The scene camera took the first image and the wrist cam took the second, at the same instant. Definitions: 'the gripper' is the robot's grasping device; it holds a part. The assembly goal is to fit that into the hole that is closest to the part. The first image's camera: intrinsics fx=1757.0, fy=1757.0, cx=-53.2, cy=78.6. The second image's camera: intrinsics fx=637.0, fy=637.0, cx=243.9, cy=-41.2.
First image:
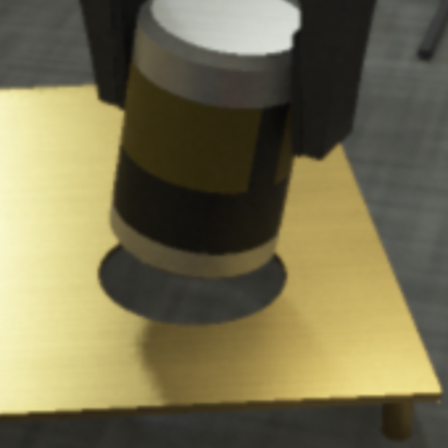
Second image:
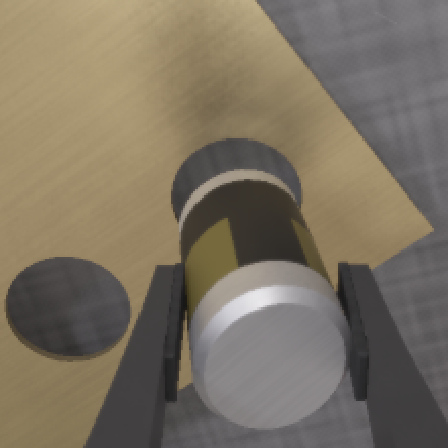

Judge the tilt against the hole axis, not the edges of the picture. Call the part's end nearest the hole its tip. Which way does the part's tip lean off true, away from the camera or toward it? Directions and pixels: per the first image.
Away
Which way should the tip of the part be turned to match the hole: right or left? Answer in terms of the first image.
Right
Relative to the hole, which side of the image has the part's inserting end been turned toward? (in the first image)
Left
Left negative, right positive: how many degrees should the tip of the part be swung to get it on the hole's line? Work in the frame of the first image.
8.5°
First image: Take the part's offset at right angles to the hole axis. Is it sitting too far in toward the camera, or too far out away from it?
Too far in toward the camera
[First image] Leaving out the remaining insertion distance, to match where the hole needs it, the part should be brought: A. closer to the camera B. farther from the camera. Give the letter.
B
